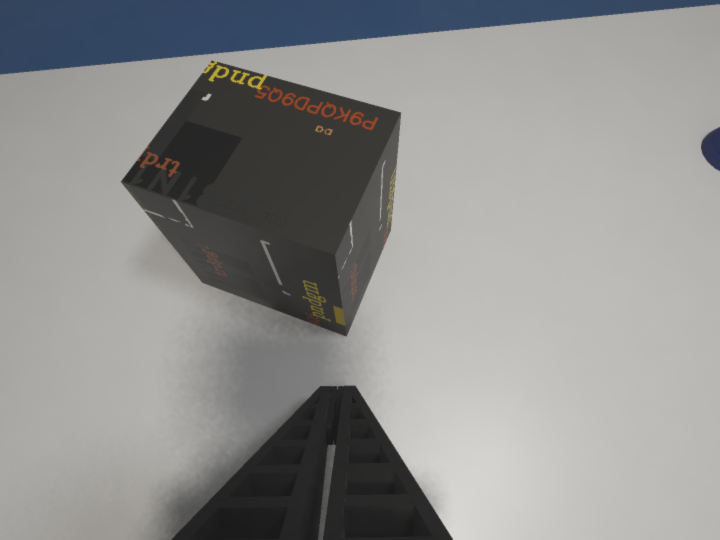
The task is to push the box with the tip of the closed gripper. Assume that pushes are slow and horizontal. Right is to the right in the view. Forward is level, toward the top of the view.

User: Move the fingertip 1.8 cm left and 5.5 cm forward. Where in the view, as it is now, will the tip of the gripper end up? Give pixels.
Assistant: [297, 257]

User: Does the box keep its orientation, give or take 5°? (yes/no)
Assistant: no

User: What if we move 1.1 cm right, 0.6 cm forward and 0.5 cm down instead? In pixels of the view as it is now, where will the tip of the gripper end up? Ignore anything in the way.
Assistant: [369, 379]

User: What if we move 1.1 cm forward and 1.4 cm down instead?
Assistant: [340, 373]
